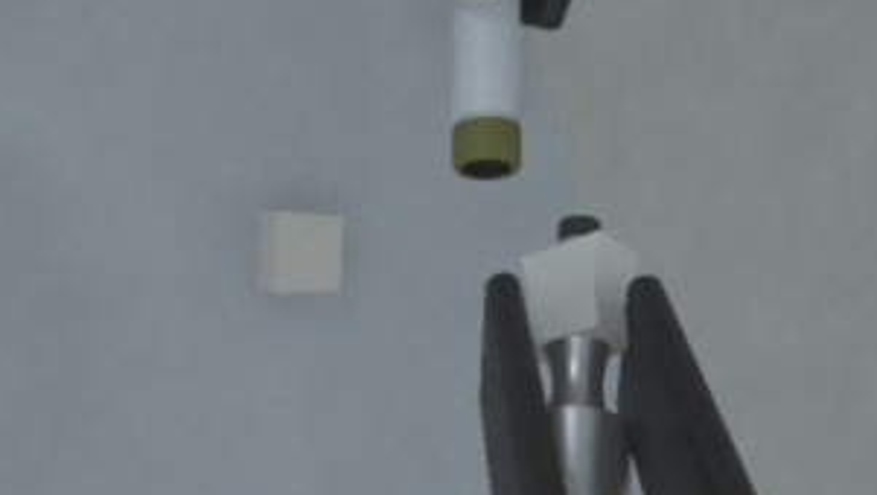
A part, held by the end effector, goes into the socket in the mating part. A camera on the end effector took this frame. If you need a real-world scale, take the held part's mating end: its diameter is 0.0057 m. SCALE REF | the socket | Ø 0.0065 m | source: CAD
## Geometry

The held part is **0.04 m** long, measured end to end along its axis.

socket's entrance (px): (486, 169)
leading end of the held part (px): (579, 224)
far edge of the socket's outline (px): (487, 177)
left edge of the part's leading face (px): (558, 224)
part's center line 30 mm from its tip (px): (575, 437)
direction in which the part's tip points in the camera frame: [0.09, -0.91, 0.41]
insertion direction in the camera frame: [0.03, -0.97, 0.25]
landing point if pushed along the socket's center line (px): (578, 160)
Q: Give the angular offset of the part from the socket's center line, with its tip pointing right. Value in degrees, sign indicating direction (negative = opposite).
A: 2
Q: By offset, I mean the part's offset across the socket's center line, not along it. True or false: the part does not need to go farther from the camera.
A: False
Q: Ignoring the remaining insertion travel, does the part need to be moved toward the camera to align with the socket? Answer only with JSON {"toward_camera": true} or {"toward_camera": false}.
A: {"toward_camera": false}
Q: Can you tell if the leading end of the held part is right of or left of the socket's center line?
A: right
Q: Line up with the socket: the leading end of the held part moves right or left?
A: left
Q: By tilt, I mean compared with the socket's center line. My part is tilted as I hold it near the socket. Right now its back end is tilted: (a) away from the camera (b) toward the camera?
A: b
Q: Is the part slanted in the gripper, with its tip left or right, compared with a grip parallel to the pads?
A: right
